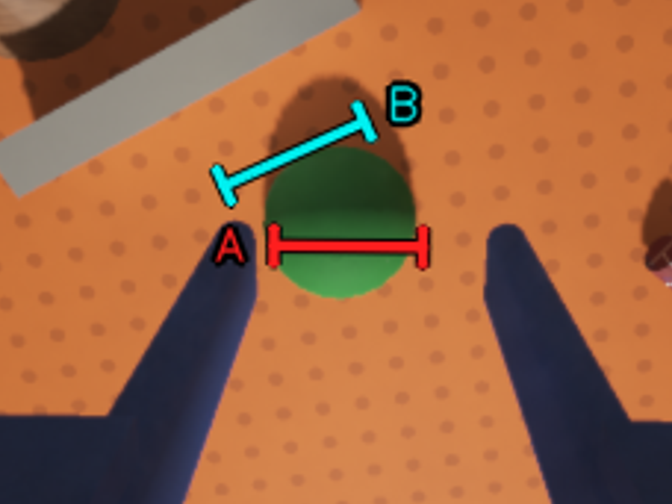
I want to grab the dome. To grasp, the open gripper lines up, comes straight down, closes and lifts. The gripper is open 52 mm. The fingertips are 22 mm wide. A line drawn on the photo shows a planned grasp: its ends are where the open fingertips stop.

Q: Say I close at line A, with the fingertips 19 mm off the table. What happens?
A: It slips out of the fingers as they lift.
